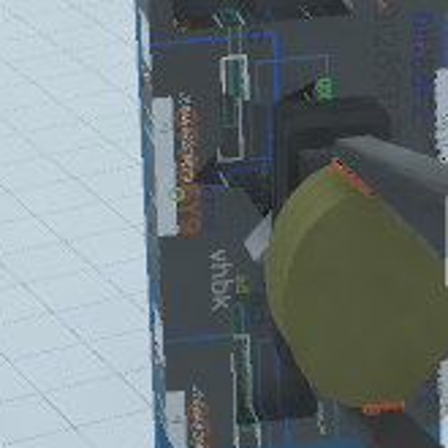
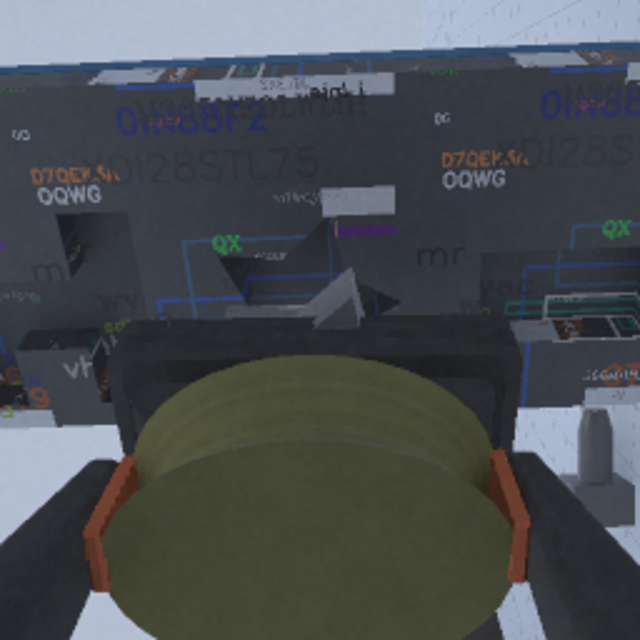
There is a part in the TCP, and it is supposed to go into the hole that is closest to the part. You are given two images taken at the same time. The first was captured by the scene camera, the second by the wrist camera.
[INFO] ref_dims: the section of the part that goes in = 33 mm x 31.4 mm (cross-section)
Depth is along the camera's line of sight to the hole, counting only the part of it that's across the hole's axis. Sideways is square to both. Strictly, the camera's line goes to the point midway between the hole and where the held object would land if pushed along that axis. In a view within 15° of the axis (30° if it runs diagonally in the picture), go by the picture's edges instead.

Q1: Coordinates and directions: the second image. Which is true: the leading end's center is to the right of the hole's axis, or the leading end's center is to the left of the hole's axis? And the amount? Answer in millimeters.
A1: Right, 3.6 mm
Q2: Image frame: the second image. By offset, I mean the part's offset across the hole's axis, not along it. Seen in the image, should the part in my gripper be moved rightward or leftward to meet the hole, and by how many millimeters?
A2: Leftward, 3.6 mm
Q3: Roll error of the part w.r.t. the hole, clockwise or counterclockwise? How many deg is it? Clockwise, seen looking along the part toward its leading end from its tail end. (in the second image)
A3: Clockwise, 1.4°
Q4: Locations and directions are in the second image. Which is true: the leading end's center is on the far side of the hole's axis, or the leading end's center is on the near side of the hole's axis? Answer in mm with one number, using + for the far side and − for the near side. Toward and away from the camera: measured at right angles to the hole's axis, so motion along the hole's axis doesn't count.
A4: -5.2
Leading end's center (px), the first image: (317, 210)
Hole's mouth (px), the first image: (268, 150)
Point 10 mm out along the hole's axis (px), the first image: (277, 165)
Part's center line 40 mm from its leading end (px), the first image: (362, 283)
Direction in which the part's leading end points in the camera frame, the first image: [-0.16, -0.28, 0.95]
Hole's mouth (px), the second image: (303, 306)
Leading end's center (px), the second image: (320, 356)
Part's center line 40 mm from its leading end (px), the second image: (312, 520)
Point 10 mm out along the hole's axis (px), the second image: (301, 330)
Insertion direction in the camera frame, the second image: [-0.02, -0.55, 0.84]
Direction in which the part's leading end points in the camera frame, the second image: [-0.02, -0.55, 0.84]
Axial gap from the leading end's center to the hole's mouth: 27.8 mm
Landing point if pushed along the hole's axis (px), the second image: (324, 283)
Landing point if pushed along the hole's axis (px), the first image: (288, 165)
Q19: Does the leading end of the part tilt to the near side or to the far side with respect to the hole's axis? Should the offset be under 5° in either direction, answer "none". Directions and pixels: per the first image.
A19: none
